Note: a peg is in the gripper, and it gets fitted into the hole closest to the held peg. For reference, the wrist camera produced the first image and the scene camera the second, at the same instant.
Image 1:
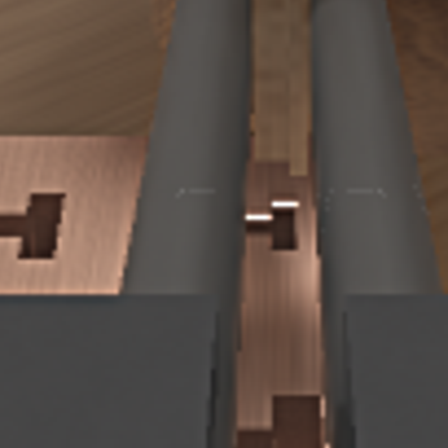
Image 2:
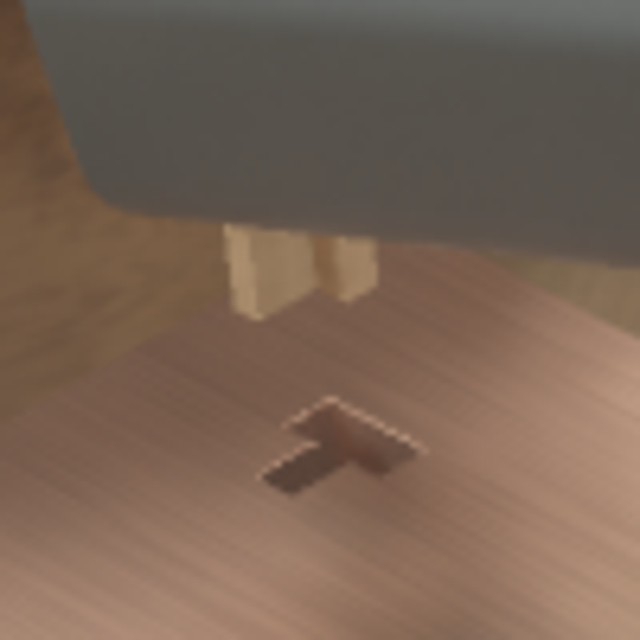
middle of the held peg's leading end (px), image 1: x=281, y=155
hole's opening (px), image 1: x=267, y=225
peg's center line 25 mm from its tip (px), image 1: x=281, y=12
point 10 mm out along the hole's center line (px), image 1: x=267, y=172
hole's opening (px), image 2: x=326, y=455
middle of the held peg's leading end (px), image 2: x=292, y=288
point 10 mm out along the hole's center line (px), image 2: x=309, y=317
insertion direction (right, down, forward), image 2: [0.03, 0.79, 0.61]
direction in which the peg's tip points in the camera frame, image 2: [0.03, 0.79, 0.61]
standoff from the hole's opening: 9.4 mm
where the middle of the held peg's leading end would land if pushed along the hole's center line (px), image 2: x=307, y=418
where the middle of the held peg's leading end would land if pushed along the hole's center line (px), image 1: x=281, y=205

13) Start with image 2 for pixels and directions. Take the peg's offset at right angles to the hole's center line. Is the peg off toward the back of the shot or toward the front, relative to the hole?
Toward the back
